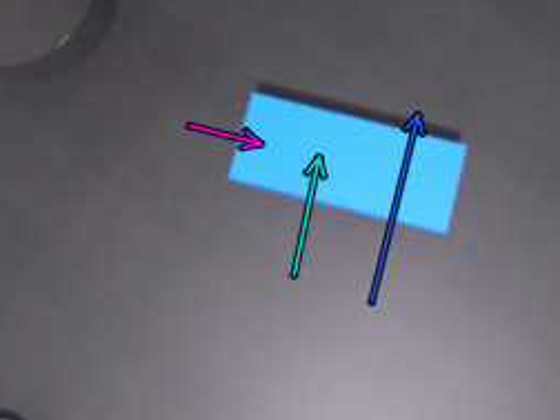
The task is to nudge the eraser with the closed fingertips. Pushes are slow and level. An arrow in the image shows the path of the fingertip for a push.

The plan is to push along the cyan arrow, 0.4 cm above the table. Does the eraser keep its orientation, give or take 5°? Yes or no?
No
